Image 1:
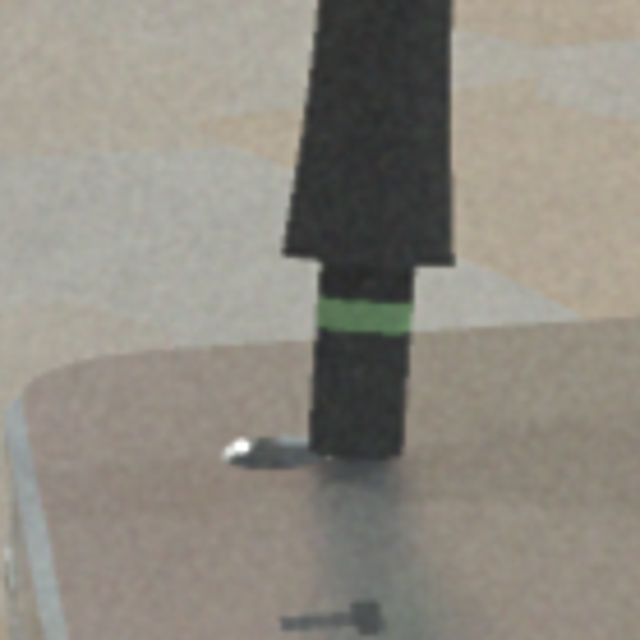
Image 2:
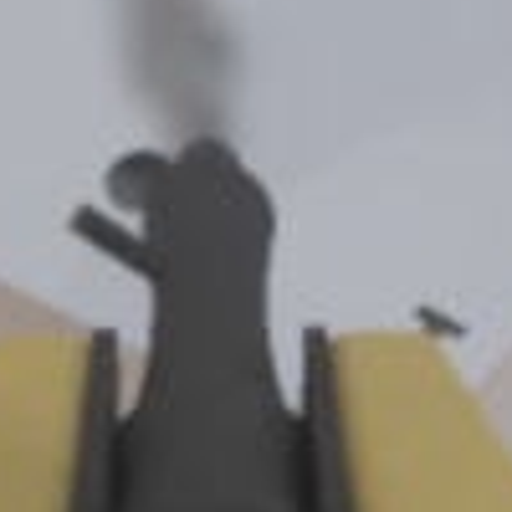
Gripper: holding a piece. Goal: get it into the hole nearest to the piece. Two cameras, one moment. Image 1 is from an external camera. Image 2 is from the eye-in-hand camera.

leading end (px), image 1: [355, 454]
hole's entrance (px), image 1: [278, 453]
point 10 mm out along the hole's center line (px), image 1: [271, 304]
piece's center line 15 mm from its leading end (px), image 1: [370, 221]
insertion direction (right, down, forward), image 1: [0.00, 0.96, 0.26]
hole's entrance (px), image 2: [142, 183]
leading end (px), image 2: [208, 170]
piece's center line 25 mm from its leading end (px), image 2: [209, 284]
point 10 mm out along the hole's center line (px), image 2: [149, 247]
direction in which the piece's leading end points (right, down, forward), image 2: [-0.03, -0.36, 0.93]
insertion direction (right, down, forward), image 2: [-0.11, -0.55, 0.83]
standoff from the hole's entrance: 1 mm
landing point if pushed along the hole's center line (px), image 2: [207, 166]
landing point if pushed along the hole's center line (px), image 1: [355, 465]
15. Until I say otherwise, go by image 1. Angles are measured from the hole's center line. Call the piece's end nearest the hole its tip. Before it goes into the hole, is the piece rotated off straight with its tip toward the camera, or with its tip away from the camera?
It's rotated with its tip toward the camera.
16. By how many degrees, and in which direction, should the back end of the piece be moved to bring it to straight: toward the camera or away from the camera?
12.0°, toward the camera
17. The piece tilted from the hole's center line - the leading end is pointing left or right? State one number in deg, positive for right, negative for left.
-6.2
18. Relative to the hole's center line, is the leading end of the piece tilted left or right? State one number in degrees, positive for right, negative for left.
-6.2
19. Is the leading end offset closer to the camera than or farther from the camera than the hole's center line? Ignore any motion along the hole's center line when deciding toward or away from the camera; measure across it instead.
closer
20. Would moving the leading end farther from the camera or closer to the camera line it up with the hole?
farther
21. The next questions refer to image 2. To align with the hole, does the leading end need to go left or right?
left
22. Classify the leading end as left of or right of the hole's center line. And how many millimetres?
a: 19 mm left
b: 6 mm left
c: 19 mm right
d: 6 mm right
d
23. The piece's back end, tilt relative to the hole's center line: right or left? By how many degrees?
3.6° left
